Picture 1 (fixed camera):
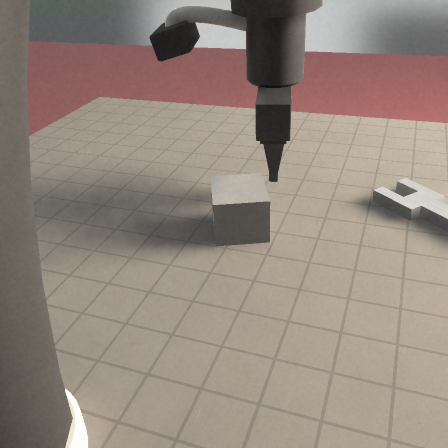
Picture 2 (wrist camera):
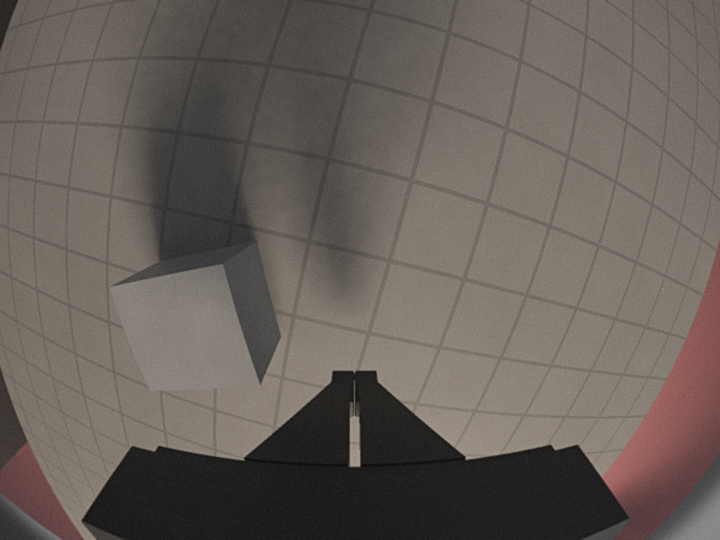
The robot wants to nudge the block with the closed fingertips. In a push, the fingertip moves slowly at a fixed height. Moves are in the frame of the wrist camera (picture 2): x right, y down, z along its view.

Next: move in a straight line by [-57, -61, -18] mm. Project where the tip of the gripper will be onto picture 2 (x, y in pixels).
[215, 241]

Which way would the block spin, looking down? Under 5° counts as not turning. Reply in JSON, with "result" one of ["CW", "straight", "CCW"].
{"result": "CCW"}
